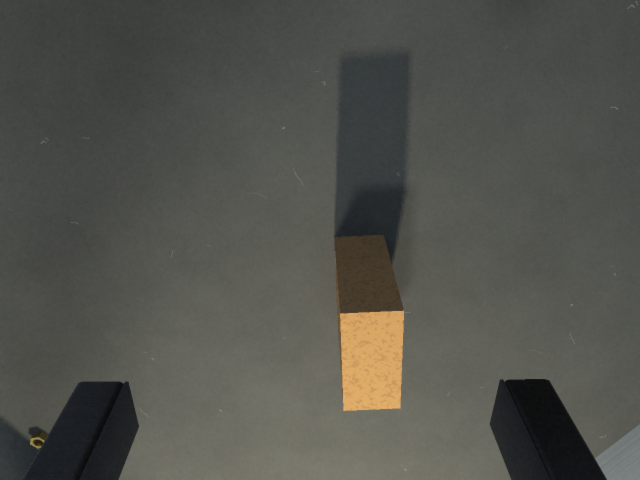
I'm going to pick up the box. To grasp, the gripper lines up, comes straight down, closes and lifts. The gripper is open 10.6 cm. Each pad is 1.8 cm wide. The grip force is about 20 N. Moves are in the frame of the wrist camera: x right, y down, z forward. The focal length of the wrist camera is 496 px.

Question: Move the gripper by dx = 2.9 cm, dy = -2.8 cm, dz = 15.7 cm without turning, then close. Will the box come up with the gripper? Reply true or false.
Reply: true

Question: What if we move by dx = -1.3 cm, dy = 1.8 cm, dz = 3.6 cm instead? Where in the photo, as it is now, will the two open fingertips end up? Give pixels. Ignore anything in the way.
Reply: [134, 419] and [423, 418]
